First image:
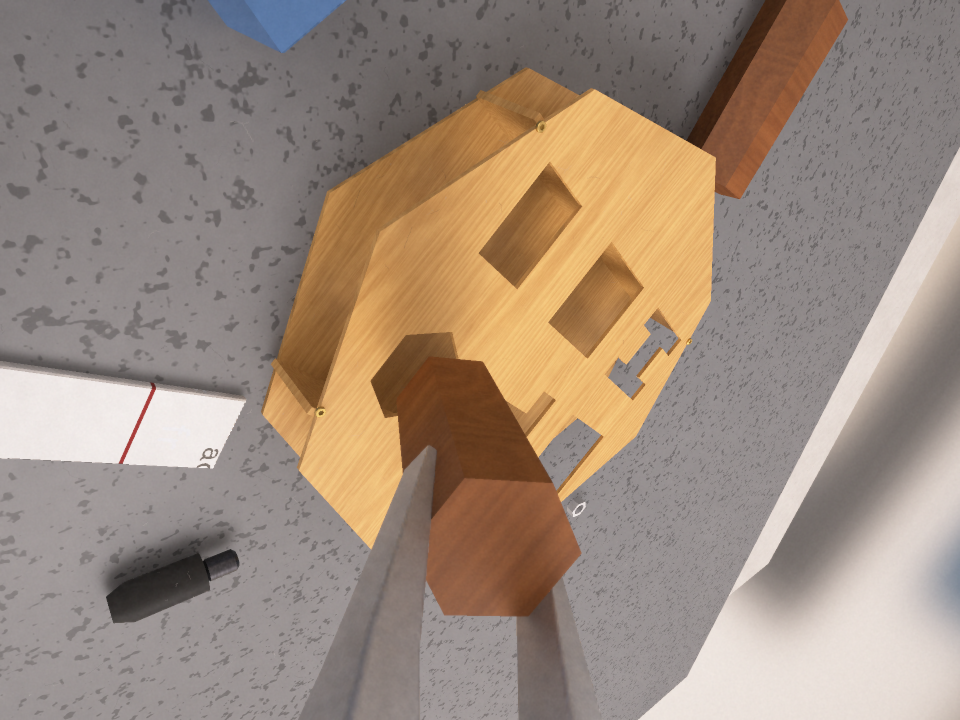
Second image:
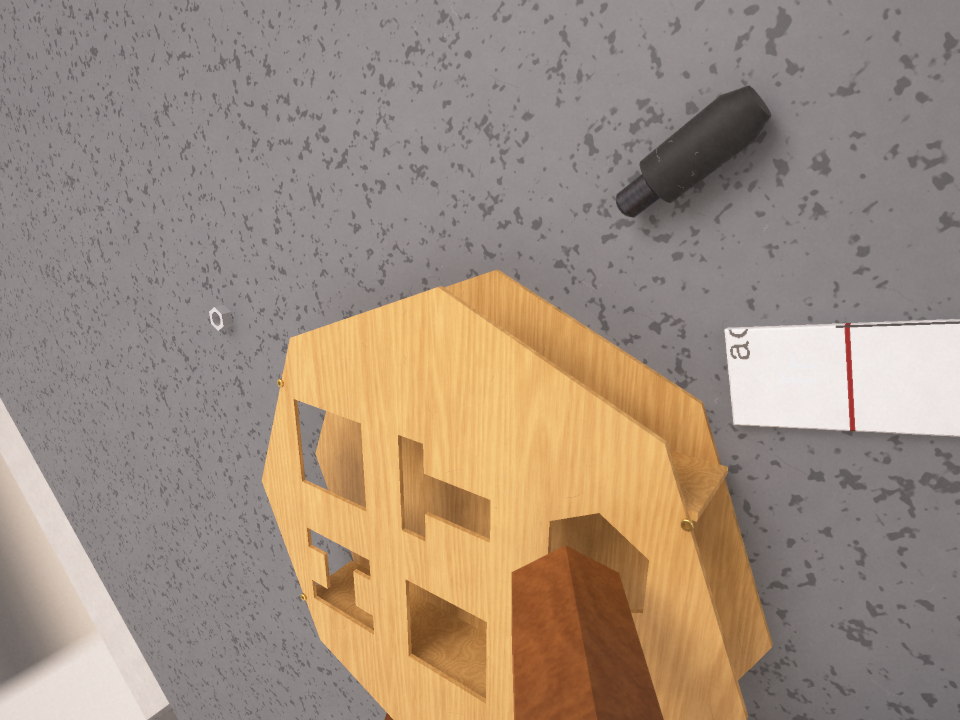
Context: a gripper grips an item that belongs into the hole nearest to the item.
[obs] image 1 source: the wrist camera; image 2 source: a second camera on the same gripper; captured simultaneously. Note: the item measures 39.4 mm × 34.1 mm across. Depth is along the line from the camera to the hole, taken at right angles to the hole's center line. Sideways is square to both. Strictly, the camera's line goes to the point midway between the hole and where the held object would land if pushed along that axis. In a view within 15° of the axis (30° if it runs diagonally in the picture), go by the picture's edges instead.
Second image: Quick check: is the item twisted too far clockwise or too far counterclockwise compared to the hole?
counterclockwise

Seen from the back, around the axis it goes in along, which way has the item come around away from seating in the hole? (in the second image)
Counterclockwise

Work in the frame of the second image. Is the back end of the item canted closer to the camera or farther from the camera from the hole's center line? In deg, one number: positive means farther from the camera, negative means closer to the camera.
-20

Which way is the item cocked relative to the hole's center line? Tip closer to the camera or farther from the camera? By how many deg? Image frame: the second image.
Farther, 20°

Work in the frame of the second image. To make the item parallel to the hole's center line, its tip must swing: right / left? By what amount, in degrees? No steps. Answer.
Right, 27°

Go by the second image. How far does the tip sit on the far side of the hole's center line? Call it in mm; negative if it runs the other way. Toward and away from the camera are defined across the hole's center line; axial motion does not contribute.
1.1

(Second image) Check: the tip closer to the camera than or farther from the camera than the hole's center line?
Farther

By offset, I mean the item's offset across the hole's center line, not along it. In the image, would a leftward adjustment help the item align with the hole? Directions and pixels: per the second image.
No
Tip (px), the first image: [450, 403]
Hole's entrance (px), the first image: [418, 375]
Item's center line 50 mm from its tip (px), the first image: [469, 462]
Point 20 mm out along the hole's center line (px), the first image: [447, 403]
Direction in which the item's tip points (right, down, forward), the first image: [-0.16, -0.27, 0.95]
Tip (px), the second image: [564, 599]
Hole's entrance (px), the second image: [594, 565]
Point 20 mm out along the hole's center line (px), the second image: [567, 598]
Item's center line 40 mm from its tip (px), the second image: [579, 698]
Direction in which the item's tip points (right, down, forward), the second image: [0.03, -0.26, 0.96]
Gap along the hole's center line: 20.1 mm
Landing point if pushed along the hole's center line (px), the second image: [591, 565]
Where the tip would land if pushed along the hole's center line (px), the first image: [421, 374]
